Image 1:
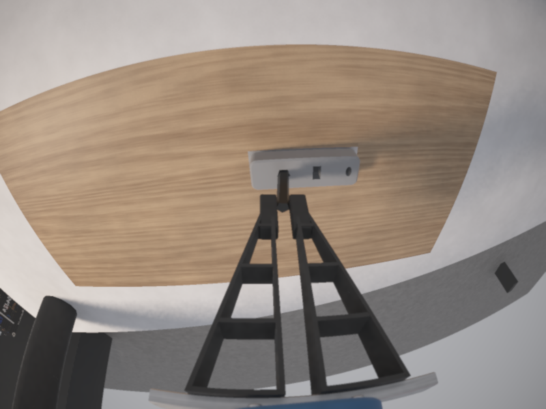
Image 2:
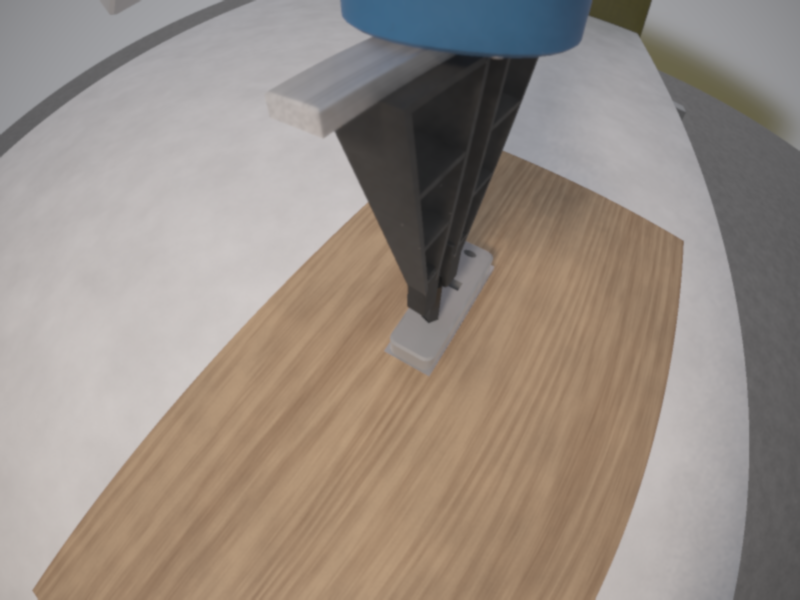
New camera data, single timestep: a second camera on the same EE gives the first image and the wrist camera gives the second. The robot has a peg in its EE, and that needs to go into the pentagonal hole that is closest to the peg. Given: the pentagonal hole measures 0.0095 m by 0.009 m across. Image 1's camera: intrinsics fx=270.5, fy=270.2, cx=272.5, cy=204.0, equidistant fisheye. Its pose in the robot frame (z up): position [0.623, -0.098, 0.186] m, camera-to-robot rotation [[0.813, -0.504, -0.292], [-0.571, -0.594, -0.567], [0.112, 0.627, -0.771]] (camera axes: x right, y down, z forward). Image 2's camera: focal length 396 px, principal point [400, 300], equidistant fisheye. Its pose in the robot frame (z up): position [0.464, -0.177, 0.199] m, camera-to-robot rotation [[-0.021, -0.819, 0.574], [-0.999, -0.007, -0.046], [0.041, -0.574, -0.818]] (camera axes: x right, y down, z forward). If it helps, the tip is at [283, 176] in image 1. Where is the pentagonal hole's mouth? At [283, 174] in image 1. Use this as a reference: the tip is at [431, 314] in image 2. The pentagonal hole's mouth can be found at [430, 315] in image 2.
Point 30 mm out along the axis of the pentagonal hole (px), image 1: [286, 199]
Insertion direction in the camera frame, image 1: [-0.03, -0.63, 0.77]
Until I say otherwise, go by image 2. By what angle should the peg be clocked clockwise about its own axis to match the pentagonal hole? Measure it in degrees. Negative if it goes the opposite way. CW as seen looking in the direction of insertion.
-4
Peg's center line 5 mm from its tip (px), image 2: [431, 311]
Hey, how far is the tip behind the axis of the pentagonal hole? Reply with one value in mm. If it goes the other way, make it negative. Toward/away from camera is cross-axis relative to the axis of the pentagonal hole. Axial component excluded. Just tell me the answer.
-0.6
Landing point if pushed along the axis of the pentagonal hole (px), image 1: [283, 175]
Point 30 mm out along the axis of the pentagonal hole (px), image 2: [434, 285]
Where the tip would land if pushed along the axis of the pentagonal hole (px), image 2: [431, 316]
